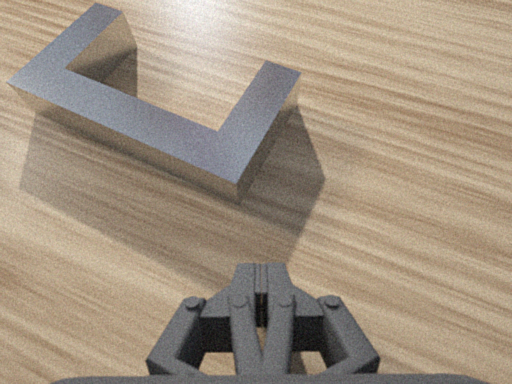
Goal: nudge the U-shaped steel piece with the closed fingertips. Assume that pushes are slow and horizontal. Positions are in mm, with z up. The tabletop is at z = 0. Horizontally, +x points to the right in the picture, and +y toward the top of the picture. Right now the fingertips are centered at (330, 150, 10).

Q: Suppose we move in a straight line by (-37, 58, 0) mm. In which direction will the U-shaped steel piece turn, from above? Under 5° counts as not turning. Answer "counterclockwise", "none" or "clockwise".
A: counterclockwise

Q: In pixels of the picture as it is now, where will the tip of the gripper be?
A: (183, 157)
